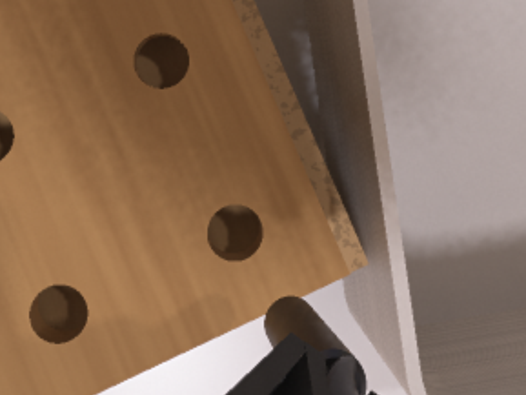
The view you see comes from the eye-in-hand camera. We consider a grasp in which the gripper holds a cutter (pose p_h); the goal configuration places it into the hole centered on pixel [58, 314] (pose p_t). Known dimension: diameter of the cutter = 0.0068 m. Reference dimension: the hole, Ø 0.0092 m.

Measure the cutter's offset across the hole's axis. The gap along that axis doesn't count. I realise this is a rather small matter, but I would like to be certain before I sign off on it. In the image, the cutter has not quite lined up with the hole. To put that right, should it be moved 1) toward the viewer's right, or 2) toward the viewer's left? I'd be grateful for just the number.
2

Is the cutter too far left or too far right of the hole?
right

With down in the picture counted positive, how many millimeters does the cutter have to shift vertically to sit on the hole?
5 mm

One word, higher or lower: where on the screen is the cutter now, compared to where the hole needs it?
higher

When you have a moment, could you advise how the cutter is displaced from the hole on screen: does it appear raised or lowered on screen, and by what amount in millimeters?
Raised, 5 mm

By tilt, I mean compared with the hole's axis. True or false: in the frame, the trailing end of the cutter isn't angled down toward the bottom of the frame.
True

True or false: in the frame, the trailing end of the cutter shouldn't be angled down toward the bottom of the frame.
False

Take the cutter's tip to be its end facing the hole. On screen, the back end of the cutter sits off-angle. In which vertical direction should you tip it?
Down

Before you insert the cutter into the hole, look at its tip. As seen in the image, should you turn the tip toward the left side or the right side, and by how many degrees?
The right side, 2 degrees

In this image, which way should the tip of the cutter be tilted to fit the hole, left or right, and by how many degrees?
Right, 2 degrees
